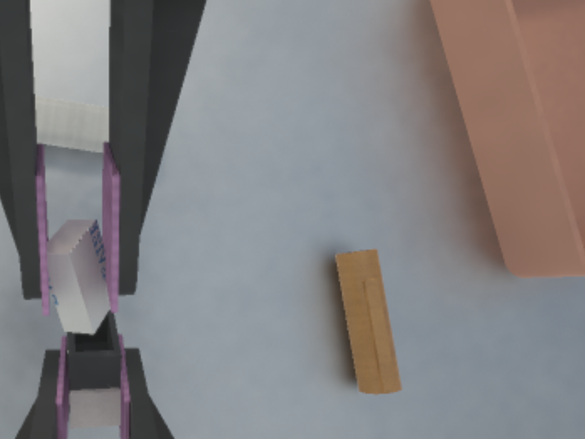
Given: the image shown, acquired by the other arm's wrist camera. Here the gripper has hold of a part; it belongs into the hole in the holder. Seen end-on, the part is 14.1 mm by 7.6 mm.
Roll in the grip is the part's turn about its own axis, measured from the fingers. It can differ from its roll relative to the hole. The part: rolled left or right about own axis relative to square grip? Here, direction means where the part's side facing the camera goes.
left

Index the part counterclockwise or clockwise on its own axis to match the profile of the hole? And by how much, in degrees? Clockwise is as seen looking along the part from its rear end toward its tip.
29 degrees counterclockwise

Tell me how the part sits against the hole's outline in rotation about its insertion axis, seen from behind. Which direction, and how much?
Clockwise, 29 degrees

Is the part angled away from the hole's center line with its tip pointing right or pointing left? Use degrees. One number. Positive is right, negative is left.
14

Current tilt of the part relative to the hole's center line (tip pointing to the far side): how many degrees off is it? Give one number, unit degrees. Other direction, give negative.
2

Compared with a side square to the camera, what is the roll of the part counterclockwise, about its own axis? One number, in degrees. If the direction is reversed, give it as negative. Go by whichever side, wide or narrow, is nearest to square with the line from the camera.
-35

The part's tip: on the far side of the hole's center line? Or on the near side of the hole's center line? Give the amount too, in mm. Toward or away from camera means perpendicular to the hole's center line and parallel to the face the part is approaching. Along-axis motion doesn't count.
6.7 mm to the near side

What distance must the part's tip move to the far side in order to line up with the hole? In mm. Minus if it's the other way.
6.7
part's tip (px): [91, 313]
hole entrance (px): [92, 331]
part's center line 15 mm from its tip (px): [75, 260]
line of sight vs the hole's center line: 54 degrees
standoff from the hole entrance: 9.9 mm
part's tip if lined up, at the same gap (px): [92, 298]
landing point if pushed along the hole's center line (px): [92, 347]
